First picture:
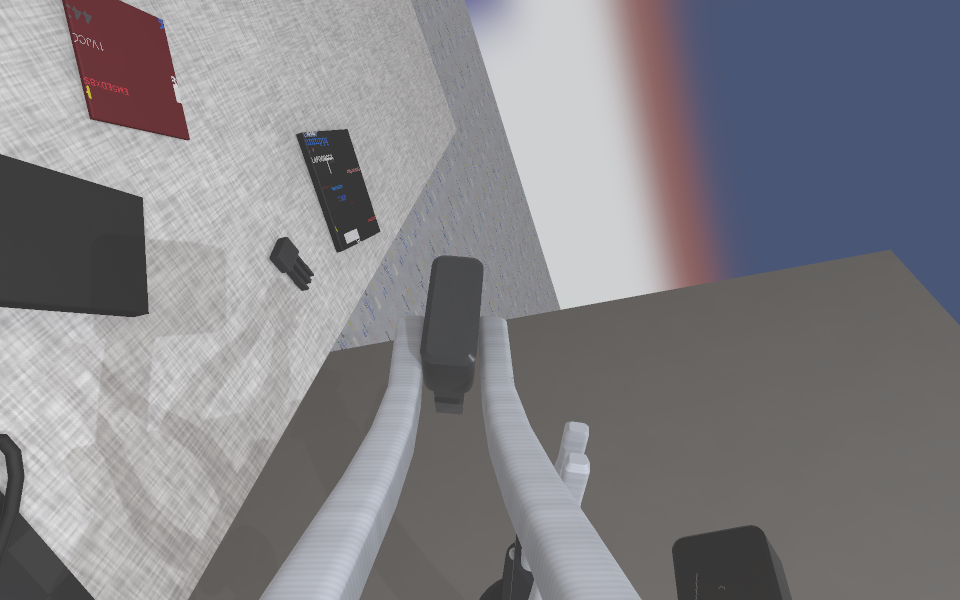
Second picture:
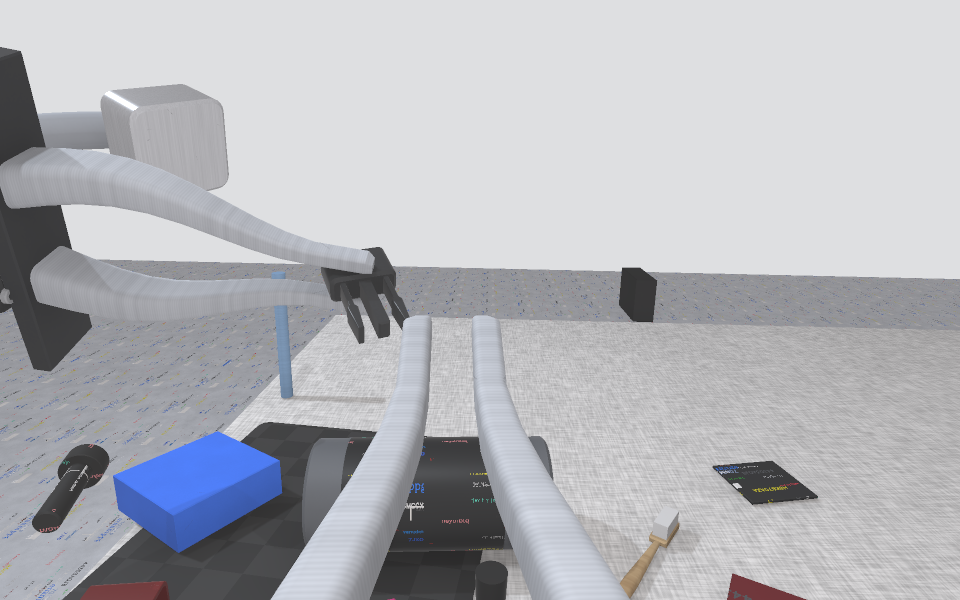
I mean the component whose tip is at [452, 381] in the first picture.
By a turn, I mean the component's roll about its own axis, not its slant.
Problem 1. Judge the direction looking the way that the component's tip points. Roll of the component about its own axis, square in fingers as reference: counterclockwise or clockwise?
Clockwise

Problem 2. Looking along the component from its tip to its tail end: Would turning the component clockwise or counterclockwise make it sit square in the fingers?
Clockwise

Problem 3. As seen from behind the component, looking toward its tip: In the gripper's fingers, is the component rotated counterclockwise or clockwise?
Clockwise

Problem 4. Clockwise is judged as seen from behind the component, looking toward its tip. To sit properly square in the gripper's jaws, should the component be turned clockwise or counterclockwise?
Counterclockwise
